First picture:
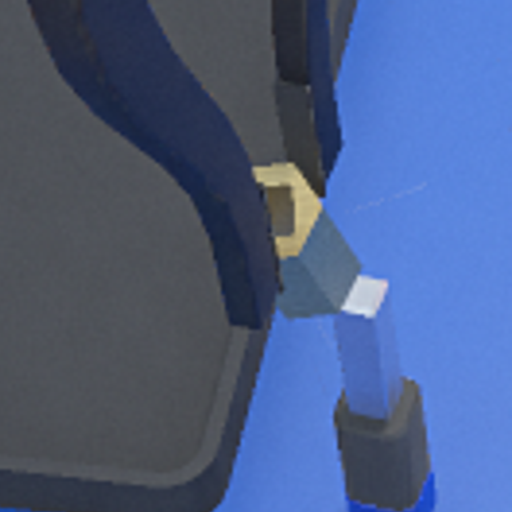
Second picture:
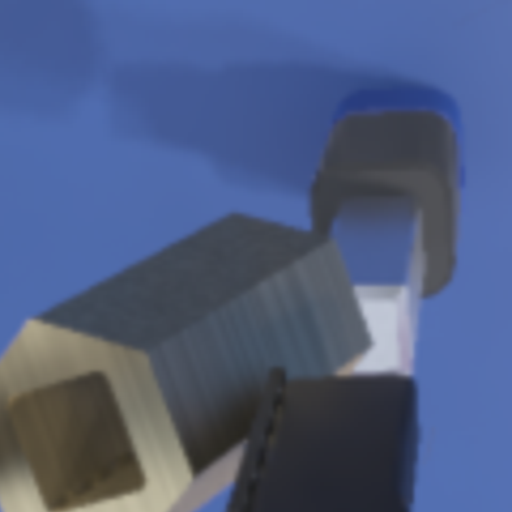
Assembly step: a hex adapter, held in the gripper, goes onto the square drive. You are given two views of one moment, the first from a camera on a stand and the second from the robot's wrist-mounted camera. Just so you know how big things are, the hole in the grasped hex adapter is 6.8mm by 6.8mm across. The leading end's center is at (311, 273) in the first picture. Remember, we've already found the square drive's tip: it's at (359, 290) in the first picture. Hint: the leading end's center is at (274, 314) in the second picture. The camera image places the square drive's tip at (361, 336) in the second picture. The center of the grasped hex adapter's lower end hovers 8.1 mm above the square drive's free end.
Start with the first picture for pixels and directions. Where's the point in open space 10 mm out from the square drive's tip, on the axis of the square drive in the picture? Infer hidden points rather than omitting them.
(352, 244)

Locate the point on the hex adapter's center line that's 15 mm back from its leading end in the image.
(284, 235)

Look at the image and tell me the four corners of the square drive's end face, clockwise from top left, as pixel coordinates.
(347, 271), (384, 279), (371, 310), (334, 301)

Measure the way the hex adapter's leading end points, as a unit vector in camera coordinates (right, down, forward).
[0.14, 0.23, 0.96]

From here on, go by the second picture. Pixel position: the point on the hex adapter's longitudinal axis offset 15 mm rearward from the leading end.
(157, 390)

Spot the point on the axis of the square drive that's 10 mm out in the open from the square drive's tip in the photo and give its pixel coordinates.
(350, 386)

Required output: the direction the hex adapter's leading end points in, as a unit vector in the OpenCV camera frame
[0.36, -0.16, 0.92]

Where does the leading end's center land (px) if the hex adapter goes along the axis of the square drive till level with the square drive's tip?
(287, 277)

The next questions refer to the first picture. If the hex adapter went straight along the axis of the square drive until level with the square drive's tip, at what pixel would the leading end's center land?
(318, 311)

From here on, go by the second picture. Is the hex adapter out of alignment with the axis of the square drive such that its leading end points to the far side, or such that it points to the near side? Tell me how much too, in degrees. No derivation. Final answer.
6 deg to the near side

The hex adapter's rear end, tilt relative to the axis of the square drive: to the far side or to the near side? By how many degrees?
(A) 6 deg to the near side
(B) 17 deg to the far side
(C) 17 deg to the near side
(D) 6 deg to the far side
D

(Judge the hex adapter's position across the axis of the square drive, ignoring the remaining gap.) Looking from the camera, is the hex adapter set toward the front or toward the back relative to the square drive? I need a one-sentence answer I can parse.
It is set toward the front.

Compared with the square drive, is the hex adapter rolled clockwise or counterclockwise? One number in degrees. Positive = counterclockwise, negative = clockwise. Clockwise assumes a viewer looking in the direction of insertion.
+19

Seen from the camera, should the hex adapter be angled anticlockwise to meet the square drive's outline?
No

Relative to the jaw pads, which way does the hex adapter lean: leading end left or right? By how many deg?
20 deg right

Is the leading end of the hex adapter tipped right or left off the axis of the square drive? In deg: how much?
19 deg right
